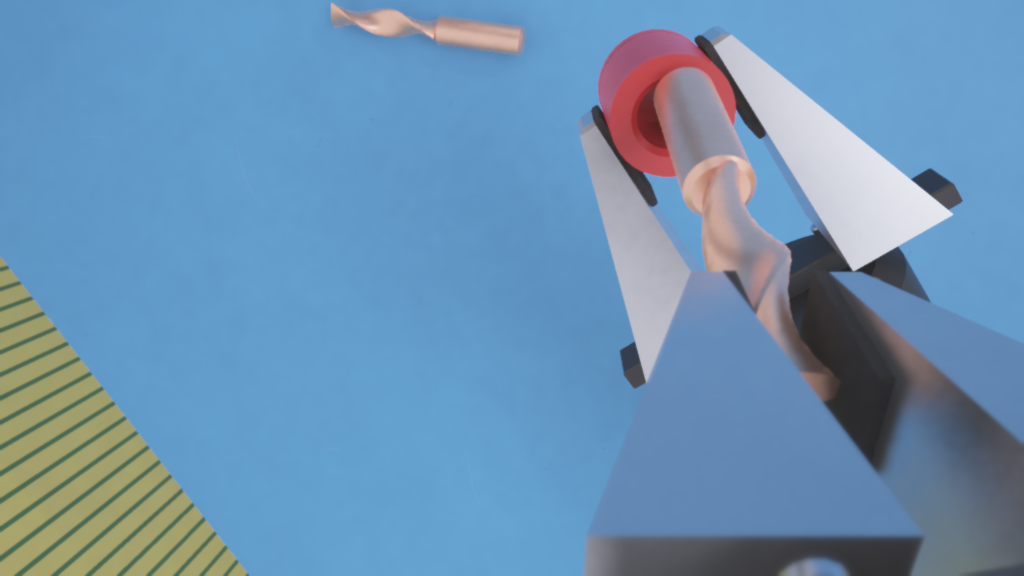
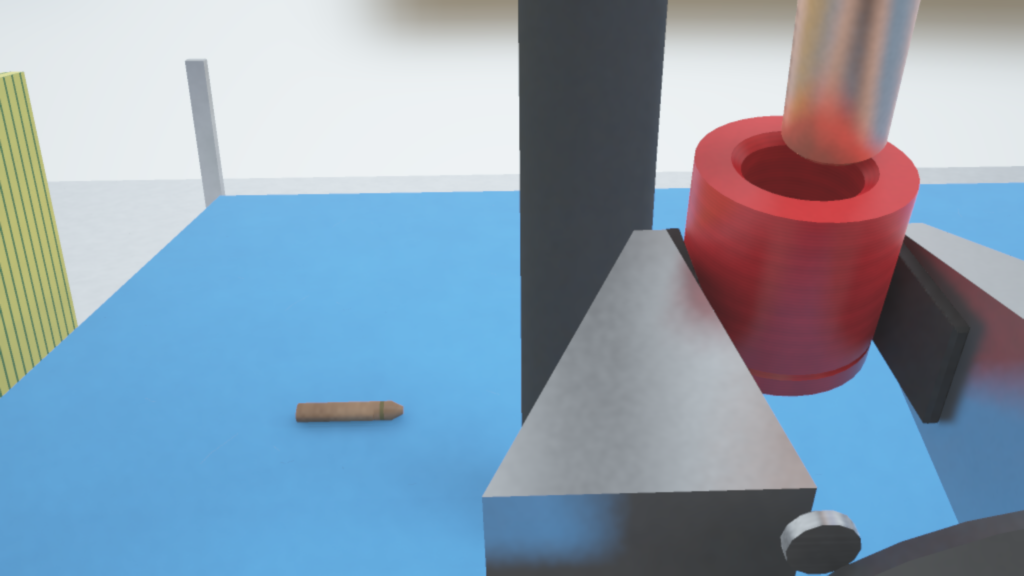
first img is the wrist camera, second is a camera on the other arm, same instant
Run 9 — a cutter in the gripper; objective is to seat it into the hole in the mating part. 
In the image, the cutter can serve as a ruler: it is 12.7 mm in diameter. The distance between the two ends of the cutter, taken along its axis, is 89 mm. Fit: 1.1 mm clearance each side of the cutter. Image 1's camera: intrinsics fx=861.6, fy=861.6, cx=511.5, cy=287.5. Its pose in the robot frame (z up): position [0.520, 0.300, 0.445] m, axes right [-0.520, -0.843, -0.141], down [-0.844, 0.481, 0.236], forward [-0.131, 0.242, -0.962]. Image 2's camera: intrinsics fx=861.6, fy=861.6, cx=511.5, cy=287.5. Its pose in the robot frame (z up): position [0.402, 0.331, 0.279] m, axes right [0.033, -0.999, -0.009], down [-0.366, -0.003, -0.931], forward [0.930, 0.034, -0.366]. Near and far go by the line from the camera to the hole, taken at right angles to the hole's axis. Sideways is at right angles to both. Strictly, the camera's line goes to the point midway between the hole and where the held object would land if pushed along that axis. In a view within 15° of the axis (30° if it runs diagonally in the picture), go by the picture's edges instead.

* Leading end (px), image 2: (832, 141)
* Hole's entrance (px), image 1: (672, 117)
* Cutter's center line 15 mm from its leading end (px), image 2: (851, 34)
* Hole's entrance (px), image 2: (804, 163)
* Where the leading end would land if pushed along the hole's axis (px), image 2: (830, 149)
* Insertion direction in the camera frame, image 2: [0.02, 0.80, 0.61]
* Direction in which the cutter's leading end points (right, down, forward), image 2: [0.12, 0.70, 0.71]
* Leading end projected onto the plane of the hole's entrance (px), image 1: (682, 92)
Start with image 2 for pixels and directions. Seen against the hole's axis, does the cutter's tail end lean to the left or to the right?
Left
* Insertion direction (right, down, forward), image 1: [-0.01, -0.46, 0.89]
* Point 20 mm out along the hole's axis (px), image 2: (838, 3)
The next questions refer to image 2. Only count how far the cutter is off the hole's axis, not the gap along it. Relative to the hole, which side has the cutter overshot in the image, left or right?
Right
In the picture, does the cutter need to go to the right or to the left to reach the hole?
It needs to go to the left.
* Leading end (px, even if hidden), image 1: (683, 93)
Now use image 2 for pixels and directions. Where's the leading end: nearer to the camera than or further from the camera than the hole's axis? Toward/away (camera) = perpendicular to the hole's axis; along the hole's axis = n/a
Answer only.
Further
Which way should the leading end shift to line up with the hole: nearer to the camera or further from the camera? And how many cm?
Nearer, 0.50 cm
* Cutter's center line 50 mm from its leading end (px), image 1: (732, 222)
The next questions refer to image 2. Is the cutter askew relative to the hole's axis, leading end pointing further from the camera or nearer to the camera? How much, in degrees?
Further, 10°
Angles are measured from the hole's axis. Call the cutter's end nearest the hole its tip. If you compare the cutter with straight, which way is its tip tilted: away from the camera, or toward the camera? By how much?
Away from the camera, 10 degrees
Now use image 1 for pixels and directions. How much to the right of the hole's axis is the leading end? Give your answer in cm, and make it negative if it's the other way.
0.15
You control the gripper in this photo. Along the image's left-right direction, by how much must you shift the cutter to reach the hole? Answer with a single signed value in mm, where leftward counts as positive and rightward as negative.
+1.5 mm
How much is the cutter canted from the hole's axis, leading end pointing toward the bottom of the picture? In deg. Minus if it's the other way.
-10
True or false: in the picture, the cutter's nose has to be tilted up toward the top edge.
False
